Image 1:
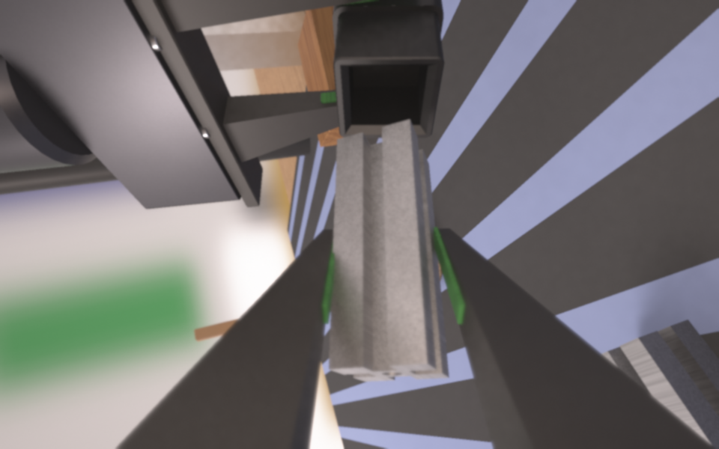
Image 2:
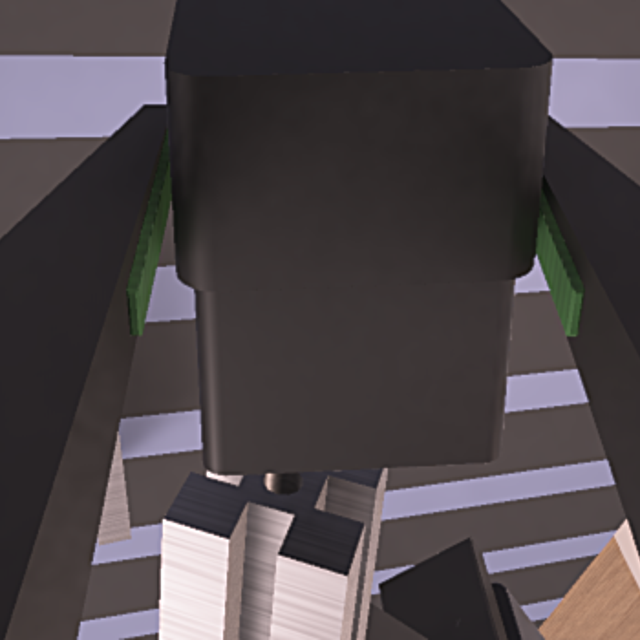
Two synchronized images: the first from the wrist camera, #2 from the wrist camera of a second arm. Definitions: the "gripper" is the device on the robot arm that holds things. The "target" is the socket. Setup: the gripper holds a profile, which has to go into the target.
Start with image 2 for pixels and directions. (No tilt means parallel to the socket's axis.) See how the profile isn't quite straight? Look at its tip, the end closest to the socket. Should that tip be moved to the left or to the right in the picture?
Left

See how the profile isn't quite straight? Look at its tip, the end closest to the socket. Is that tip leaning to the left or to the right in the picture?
Right

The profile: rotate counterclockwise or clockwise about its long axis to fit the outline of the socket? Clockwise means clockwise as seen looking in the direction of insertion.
clockwise

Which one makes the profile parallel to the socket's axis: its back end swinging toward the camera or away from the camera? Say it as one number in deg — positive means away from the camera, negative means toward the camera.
-1

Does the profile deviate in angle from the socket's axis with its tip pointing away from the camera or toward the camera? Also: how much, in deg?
toward, 1 degree

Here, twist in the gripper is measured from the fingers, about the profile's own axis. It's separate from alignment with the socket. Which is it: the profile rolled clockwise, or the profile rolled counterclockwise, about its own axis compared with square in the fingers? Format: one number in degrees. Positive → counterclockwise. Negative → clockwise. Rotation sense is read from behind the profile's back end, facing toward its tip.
21

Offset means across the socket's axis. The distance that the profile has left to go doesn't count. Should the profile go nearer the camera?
No

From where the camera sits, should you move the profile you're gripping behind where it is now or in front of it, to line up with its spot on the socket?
Behind

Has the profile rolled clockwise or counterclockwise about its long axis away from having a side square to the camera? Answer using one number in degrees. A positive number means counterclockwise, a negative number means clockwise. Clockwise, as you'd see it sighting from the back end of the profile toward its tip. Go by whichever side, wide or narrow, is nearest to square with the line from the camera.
15
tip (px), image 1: x=385, y=152
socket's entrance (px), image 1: x=386, y=102
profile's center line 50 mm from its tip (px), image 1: x=390, y=333
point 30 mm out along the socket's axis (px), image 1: x=387, y=187
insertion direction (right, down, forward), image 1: [0.04, -0.85, 0.53]
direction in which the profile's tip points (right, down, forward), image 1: [0.01, -0.88, 0.47]
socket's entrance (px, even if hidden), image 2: x=339, y=378
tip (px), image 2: x=283, y=480
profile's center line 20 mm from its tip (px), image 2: x=272, y=612
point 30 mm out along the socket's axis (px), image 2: x=337, y=591
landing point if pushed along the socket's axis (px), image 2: x=282, y=382
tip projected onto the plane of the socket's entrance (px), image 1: x=384, y=119

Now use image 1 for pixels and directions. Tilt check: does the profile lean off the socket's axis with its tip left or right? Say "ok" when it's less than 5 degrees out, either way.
ok

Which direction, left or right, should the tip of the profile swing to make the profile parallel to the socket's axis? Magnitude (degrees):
right, 1 degree

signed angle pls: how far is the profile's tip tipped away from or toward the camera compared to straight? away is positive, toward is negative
-4°

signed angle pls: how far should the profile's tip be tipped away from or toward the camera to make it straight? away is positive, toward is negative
+4°
